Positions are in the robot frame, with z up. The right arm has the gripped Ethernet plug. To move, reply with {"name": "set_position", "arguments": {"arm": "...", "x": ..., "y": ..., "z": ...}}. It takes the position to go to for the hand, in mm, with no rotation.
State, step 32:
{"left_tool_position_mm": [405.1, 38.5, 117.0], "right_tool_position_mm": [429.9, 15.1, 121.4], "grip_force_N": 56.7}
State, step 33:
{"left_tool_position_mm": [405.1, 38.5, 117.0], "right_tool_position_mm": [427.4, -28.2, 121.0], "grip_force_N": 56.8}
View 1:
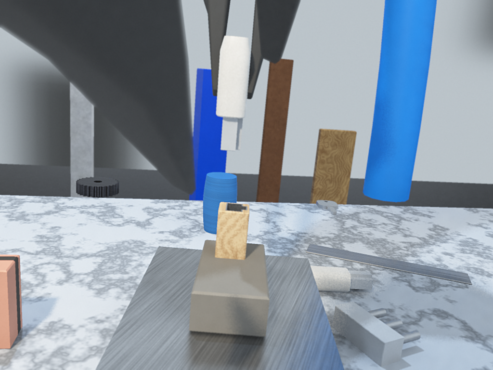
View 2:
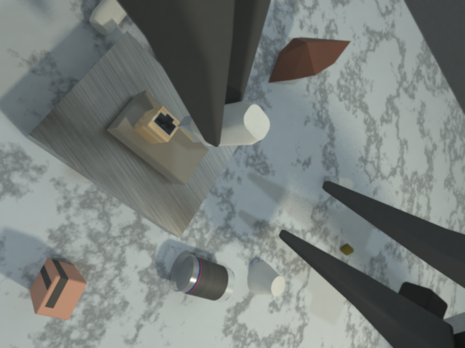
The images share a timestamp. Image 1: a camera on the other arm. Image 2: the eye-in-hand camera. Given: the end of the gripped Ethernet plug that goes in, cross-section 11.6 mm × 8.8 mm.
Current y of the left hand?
38.5 mm

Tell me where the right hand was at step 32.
[429.9, 15.1, 121.4]

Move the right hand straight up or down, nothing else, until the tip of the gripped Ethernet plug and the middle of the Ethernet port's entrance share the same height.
{"name": "set_position", "arguments": {"arm": "right", "x": 427.4, "y": -28.2, "z": 92.1}}

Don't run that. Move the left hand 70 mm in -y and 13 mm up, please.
{"name": "set_position", "arguments": {"arm": "left", "x": 405.1, "y": -31.5, "z": 130.0}}
